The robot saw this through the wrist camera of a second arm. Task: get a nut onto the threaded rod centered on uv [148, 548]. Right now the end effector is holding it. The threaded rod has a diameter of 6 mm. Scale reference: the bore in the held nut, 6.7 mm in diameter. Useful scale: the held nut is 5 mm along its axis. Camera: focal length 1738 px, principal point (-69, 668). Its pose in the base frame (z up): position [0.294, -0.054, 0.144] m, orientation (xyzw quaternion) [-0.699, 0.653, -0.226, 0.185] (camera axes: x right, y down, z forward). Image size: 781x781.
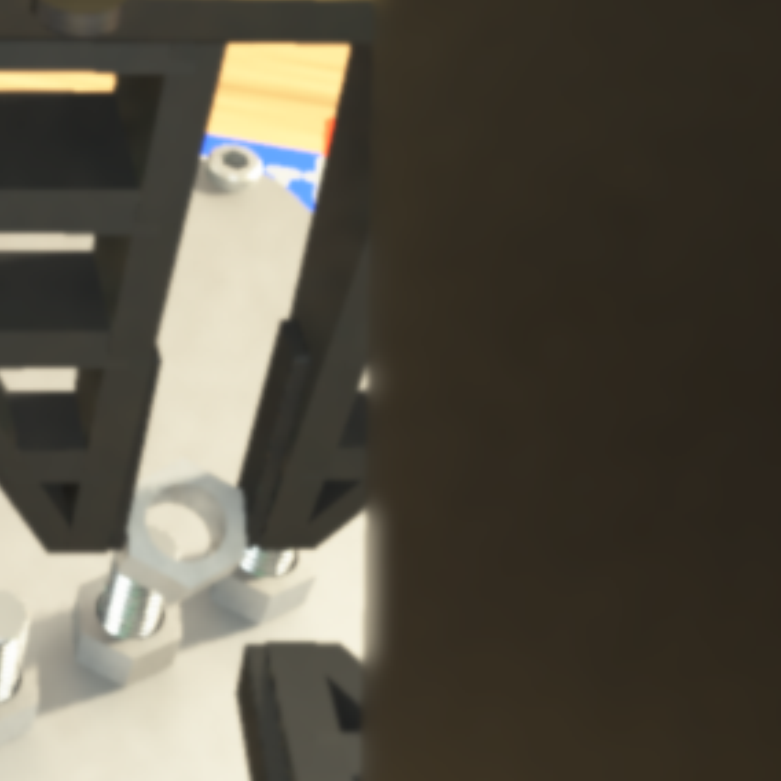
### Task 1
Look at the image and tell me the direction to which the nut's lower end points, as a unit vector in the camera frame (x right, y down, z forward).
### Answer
[-0.11, 0.23, 0.97]
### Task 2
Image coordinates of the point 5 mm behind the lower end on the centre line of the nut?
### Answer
(186, 522)
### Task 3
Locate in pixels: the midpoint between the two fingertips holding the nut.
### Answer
(177, 531)
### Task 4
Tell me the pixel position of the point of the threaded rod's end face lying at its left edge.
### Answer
(117, 539)
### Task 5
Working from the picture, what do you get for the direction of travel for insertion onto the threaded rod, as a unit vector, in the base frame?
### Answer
[0.00, 0.00, -1.00]
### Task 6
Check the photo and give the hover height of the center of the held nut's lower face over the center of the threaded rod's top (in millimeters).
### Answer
10.9 mm
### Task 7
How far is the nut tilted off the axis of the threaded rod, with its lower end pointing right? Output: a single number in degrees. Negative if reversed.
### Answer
-8
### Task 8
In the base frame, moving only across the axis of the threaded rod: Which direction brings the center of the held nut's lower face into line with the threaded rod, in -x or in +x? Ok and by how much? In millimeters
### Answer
+x, 7.7 mm
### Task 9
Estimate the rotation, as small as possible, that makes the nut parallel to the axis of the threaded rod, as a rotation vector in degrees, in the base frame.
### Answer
[-3, 20, 0]
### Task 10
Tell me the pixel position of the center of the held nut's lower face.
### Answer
(171, 541)
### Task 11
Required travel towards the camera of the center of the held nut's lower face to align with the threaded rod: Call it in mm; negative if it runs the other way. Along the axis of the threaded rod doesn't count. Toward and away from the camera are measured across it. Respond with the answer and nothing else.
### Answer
-7.5
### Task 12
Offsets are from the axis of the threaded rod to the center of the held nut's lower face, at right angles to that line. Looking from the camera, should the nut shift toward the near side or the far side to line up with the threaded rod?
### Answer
Far side
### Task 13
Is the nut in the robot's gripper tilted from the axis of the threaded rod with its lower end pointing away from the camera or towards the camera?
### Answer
away
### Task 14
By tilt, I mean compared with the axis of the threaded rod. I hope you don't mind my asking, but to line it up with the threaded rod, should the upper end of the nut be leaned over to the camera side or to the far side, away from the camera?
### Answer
Far side
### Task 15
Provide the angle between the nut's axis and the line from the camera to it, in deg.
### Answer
23°
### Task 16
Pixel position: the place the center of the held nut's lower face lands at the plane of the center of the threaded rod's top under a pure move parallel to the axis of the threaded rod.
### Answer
(147, 617)
